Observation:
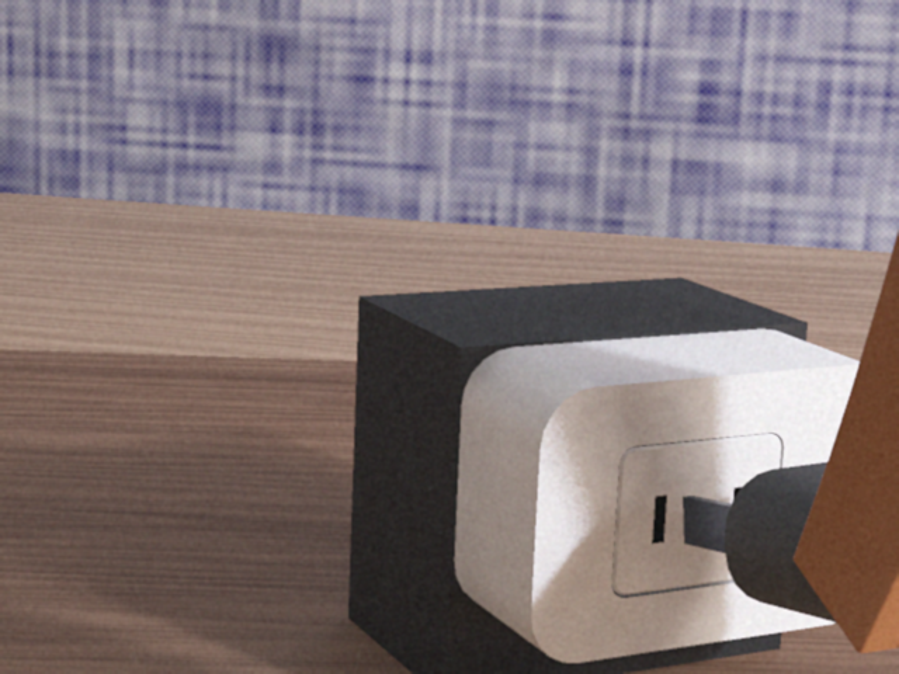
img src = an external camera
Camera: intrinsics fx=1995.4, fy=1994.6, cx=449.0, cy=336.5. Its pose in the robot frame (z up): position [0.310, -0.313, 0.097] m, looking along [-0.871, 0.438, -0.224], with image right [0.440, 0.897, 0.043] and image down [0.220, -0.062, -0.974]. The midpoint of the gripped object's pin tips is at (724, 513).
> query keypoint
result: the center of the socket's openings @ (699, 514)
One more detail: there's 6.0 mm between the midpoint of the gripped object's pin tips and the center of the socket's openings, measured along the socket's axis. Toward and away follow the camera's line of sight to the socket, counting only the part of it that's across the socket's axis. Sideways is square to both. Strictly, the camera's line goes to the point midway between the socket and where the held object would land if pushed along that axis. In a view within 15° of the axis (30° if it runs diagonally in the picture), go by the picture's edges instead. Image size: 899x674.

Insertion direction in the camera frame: [-0.44, -0.22, 0.87]
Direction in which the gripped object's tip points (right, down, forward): [-0.50, -0.05, 0.86]
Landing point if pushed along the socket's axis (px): (699, 500)
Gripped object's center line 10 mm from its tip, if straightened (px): (767, 536)
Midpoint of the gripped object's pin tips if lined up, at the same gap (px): (723, 527)
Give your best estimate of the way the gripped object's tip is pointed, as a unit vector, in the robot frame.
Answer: [-0.98, -0.07, -0.16]
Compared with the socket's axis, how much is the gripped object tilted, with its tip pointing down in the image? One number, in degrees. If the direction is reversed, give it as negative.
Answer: 10
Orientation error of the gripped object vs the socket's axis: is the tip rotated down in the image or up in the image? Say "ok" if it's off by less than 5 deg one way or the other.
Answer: Down
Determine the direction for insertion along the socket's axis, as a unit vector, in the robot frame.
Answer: [-1.00, 0.00, 0.00]
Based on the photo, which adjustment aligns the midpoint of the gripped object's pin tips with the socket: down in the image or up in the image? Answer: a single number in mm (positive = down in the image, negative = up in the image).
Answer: 1.7
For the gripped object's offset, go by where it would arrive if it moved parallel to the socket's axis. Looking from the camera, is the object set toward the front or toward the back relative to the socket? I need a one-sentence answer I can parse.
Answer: It is set toward the front.
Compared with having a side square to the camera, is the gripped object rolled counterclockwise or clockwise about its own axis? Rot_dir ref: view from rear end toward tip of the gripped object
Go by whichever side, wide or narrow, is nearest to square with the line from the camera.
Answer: Counterclockwise
